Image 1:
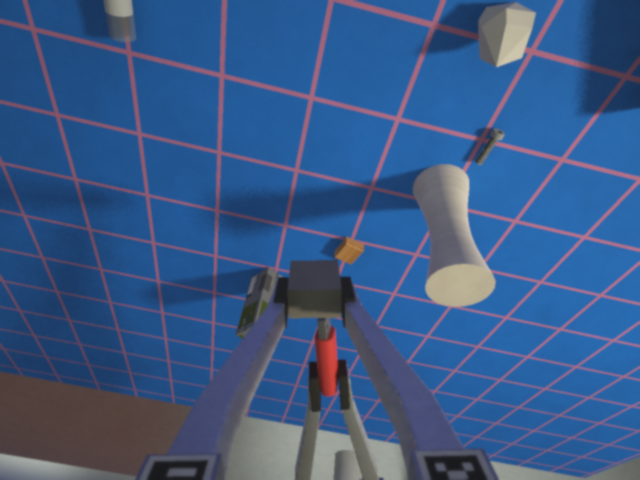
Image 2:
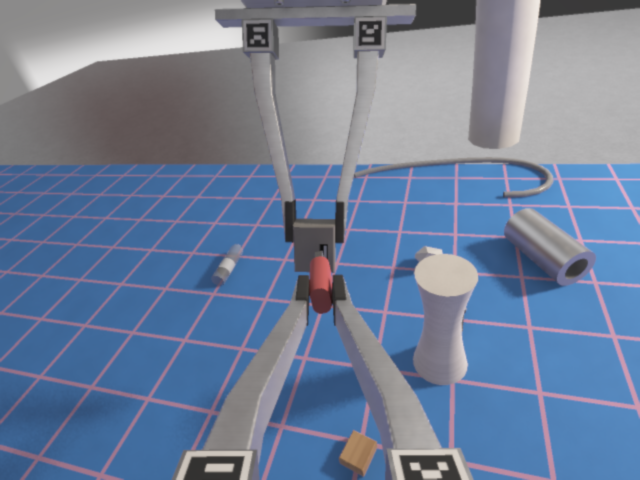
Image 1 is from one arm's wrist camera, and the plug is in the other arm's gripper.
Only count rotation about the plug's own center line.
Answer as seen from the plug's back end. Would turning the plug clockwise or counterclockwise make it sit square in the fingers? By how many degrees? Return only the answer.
12° clockwise

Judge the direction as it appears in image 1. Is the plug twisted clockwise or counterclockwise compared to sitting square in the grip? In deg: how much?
12° clockwise

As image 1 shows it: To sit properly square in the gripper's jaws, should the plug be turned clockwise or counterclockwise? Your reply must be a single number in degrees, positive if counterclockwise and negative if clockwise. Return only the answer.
+12

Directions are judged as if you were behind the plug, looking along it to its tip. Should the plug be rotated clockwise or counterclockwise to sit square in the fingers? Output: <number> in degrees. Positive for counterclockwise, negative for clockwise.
-12
